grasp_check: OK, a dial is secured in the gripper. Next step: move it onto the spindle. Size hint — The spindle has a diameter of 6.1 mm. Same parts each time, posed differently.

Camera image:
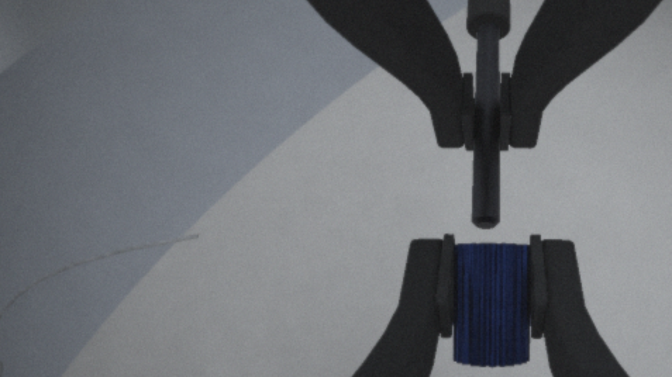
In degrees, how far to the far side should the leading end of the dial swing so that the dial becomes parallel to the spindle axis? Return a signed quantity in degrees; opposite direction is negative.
15

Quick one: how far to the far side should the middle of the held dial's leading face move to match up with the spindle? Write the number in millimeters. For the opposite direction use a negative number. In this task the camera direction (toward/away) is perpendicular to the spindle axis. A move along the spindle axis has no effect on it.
3.7

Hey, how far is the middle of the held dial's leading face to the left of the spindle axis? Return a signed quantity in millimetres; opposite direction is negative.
-1.4
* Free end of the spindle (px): [485, 225]

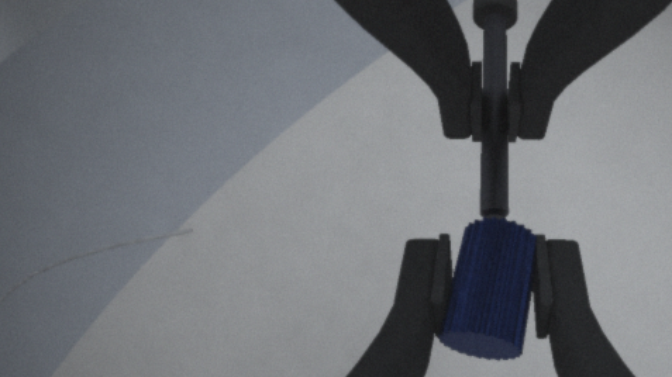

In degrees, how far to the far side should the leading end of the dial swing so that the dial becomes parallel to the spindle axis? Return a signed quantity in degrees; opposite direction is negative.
-12

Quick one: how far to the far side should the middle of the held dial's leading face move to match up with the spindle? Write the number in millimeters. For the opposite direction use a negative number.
0.2

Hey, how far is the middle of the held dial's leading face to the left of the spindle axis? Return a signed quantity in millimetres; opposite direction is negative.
-1.5
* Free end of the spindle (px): [494, 218]

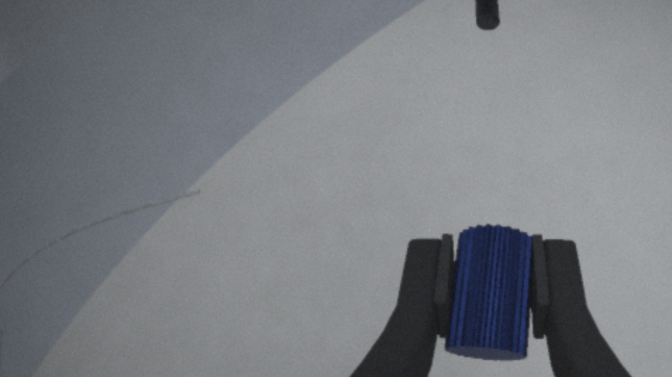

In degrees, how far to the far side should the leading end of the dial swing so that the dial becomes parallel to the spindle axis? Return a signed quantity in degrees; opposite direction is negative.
-4

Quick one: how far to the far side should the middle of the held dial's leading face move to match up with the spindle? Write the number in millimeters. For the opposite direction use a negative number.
-4.3

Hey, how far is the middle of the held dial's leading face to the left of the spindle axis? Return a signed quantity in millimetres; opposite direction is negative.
1.1
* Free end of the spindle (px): [488, 24]

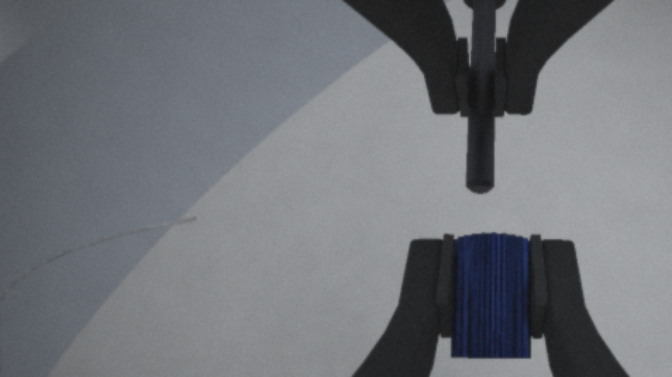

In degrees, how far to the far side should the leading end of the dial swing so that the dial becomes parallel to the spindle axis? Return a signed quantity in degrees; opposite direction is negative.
3

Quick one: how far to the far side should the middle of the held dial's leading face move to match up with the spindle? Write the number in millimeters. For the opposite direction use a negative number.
-0.3

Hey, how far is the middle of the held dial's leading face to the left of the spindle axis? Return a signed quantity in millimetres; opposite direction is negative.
-2.7
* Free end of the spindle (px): [479, 190]

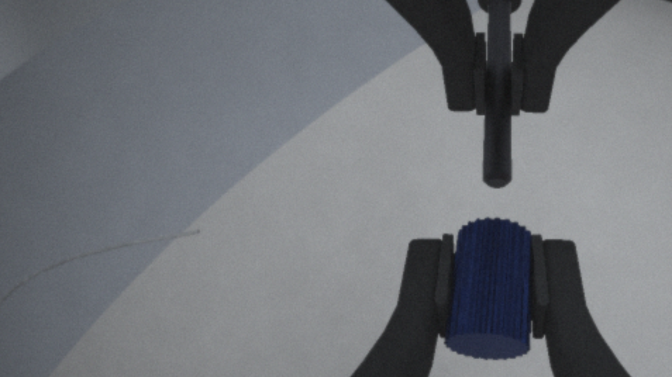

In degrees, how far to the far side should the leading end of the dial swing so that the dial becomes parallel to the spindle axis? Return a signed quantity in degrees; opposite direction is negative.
-10

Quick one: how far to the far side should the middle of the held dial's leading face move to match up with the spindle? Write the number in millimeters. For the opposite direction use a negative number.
-3.4

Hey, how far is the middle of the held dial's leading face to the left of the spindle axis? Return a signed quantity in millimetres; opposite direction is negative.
0.1
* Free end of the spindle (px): [496, 183]

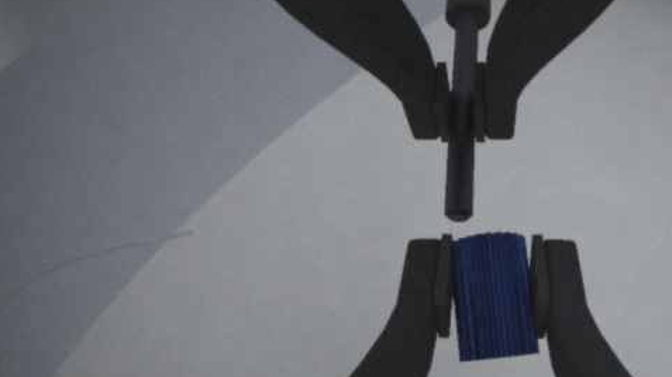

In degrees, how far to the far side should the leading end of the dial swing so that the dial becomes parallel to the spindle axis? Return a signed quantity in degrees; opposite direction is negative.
4

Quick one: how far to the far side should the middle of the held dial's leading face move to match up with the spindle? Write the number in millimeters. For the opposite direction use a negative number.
0.9

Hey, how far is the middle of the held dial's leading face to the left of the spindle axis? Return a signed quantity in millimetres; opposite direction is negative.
-5.9
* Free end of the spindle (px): [458, 218]

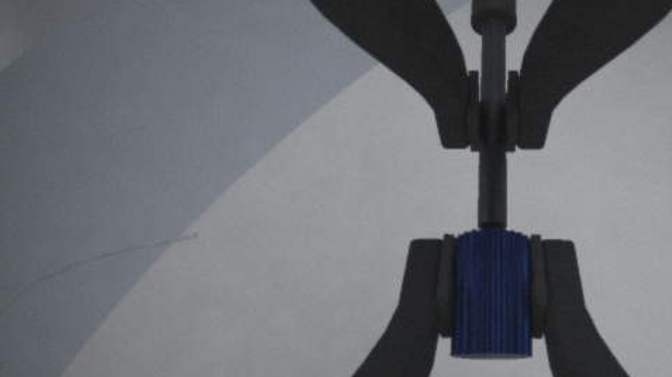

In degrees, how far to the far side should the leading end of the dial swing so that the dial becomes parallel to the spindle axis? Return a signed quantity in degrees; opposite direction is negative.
0

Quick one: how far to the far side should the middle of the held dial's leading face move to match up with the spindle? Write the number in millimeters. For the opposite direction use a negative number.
0.0

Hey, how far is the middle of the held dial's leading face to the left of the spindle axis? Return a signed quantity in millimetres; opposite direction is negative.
0.0
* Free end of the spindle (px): [492, 231]
